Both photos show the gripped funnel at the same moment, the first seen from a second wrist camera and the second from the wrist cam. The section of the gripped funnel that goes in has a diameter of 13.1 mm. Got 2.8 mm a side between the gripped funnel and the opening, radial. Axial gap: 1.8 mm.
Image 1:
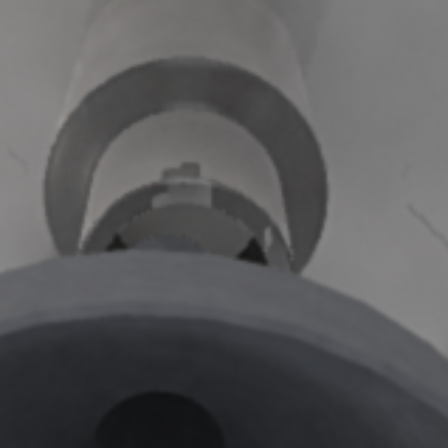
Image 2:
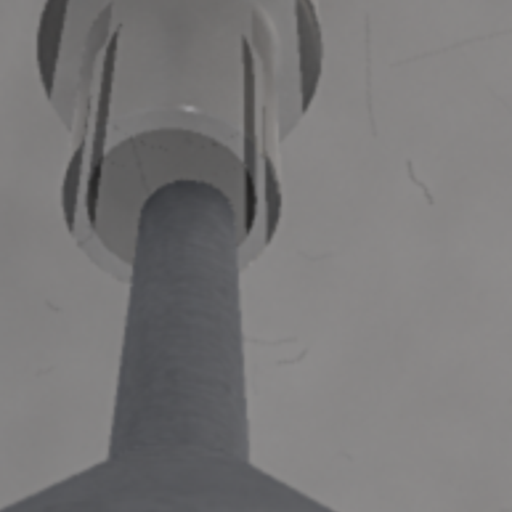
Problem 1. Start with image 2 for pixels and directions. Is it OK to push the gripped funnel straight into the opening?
Yes. It's lined up and straight, so push it straight in.
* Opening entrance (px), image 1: (184, 285)
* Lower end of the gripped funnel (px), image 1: (167, 280)
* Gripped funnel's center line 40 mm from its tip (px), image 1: (160, 423)
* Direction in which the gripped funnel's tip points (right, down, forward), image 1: [-0.01, -0.26, 0.97]
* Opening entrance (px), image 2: (171, 203)
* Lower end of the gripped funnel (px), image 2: (187, 221)
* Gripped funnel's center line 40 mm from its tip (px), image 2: (179, 447)
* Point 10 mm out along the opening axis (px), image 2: (168, 252)
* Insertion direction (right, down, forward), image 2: [0.00, -0.55, 0.83]
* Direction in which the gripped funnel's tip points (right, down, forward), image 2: [-0.01, -0.55, 0.84]
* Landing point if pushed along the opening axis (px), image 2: (187, 212)
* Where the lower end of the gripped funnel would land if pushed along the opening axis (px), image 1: (168, 275)
